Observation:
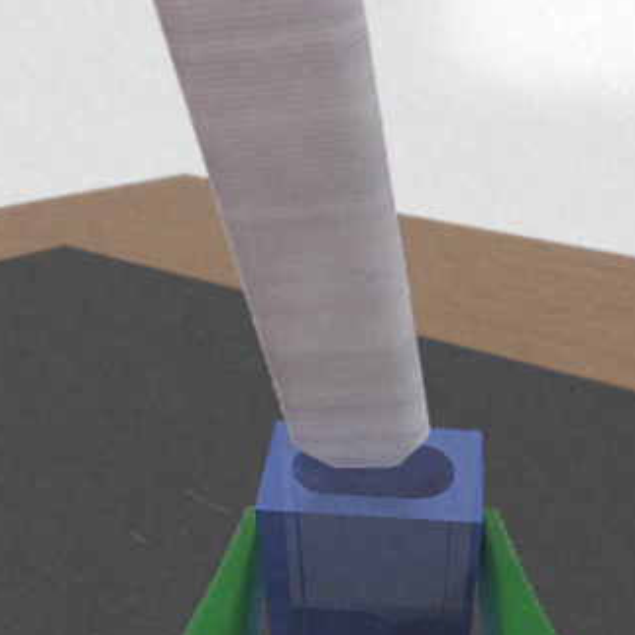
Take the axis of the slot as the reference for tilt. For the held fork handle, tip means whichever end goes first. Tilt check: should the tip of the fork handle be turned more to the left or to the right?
left
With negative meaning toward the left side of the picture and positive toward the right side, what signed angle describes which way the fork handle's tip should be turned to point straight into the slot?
-8.7°
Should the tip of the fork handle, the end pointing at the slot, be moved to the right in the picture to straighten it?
No
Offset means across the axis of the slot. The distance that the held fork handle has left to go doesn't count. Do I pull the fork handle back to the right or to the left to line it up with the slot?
right
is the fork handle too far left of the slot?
yes
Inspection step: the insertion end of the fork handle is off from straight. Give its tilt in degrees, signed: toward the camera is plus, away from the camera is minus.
-6.5°
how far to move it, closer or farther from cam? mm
farther, 0.9 mm
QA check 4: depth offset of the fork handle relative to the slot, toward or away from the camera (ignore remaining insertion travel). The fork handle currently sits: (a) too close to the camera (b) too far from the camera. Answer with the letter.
a
